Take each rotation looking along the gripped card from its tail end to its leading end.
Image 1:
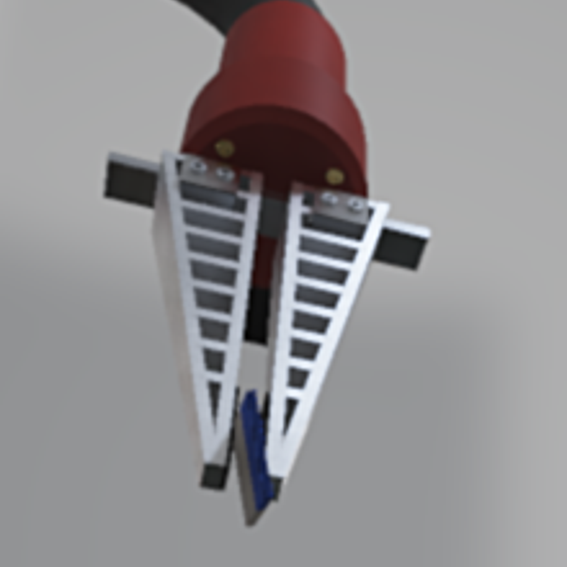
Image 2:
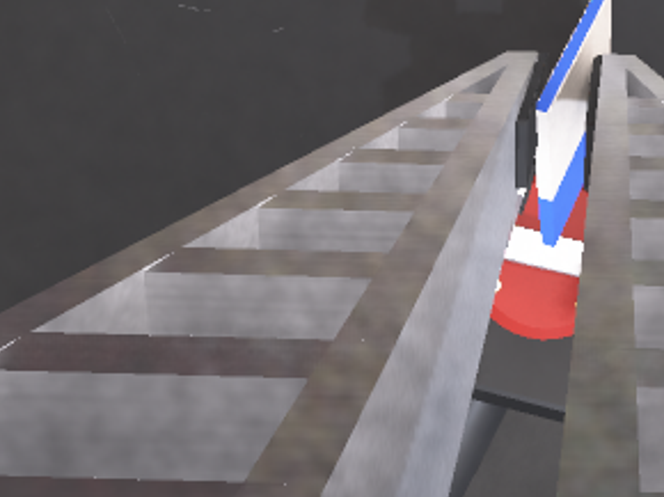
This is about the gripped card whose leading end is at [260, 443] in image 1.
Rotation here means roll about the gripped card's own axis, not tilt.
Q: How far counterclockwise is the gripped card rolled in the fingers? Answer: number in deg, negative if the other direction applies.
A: -18
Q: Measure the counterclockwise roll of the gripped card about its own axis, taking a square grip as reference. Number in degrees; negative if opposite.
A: -18
